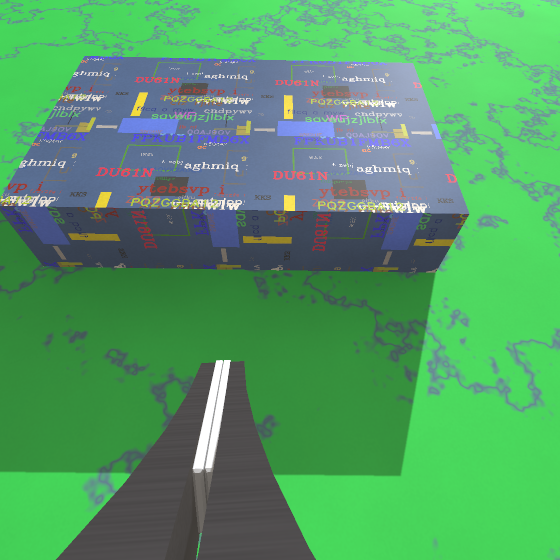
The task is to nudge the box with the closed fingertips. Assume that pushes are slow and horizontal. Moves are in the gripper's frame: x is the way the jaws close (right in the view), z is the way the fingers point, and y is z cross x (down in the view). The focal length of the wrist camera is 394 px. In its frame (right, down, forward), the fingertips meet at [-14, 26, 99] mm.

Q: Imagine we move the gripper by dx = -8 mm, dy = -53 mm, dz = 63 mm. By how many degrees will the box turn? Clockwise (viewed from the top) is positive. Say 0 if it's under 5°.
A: 11
